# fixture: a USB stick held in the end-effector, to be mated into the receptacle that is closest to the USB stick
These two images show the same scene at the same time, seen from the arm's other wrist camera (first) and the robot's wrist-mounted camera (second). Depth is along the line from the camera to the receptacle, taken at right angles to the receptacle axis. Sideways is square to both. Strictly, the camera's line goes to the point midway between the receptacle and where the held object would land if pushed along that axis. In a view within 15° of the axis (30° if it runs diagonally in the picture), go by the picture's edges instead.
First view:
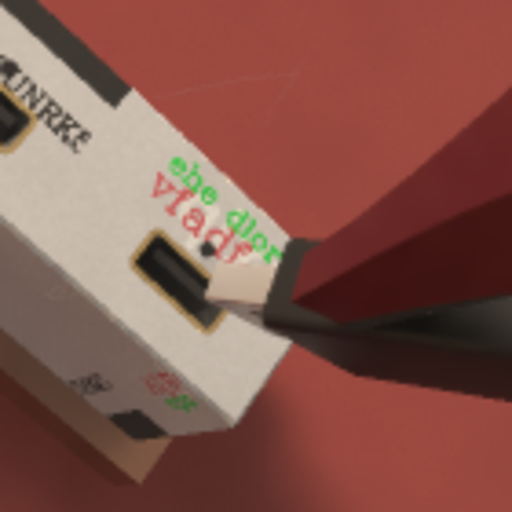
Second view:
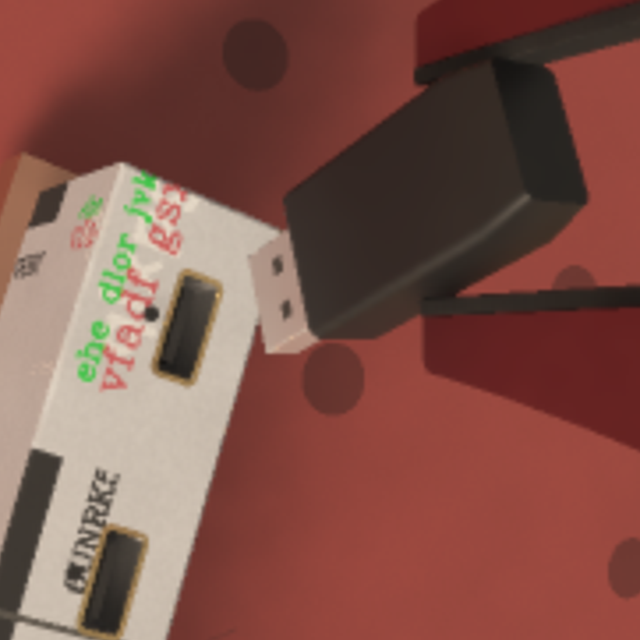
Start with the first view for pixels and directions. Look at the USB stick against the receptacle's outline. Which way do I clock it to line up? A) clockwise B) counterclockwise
A

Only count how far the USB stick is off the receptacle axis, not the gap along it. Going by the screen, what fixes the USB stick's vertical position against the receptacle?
Bring it higher

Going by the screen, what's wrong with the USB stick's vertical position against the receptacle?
It's low

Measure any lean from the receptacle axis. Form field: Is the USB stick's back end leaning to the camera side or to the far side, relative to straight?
The back end leans 11° to the far side.

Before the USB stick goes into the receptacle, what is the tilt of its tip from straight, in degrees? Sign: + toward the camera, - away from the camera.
+11°

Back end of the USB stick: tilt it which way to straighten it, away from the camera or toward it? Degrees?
Toward the camera, 11°

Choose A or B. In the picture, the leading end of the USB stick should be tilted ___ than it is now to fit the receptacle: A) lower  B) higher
A

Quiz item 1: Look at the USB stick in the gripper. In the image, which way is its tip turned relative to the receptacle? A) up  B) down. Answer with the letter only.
A

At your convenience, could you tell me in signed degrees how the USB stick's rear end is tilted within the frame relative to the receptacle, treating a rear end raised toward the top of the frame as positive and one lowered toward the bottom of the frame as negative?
-16°
